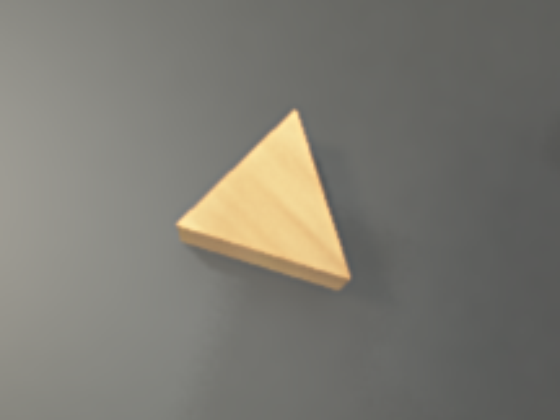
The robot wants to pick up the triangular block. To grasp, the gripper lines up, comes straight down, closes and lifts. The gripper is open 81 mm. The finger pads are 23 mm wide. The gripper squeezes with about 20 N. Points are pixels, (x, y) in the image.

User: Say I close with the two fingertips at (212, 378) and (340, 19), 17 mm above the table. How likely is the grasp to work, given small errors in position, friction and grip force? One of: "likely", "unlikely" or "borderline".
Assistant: likely
